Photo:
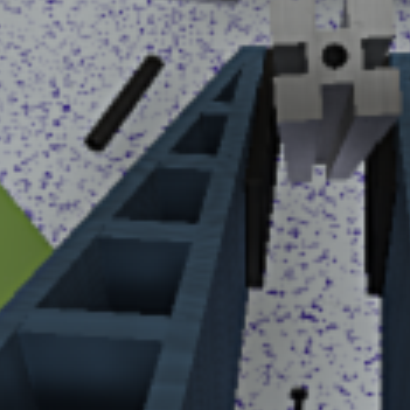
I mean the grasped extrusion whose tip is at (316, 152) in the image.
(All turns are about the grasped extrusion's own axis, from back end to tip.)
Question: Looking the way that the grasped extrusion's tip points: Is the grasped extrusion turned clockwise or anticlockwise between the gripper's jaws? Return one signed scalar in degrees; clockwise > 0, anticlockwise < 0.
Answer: -7

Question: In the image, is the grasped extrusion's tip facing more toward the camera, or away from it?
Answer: away
